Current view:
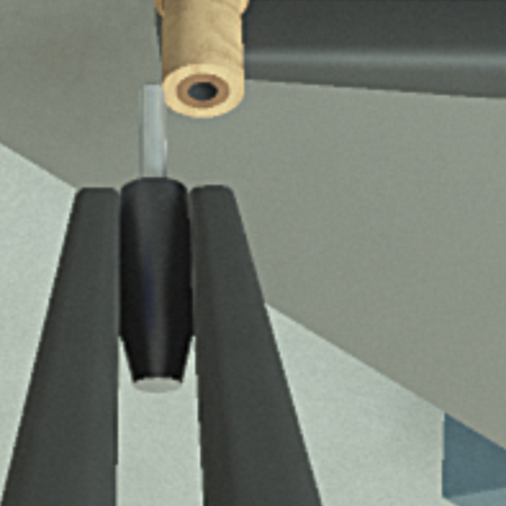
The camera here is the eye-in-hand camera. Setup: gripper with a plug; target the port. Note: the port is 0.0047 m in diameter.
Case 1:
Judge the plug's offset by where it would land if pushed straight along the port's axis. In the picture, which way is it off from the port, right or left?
left
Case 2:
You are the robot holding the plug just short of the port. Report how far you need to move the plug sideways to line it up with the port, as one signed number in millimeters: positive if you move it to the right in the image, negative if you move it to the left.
+7.8 mm
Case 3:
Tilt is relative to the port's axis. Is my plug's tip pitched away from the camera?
No.
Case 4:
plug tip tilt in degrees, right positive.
-2
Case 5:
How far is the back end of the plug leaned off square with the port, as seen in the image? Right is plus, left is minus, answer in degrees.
2°
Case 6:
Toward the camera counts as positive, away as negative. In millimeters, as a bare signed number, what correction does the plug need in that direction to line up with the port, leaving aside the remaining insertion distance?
-1.1
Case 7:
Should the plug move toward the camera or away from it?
away
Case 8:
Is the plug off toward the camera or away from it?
toward
